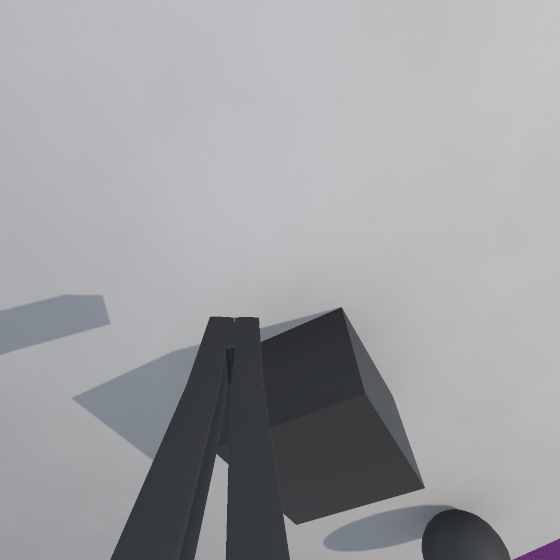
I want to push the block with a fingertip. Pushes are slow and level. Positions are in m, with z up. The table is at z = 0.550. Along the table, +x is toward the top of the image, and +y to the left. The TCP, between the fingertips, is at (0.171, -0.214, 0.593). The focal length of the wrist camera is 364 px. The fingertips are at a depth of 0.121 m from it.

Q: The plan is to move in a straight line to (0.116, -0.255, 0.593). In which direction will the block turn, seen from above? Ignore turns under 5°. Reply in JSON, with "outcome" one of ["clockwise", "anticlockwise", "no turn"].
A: {"outcome": "clockwise"}

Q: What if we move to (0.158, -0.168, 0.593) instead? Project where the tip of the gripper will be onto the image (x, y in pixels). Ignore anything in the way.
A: (106, 366)
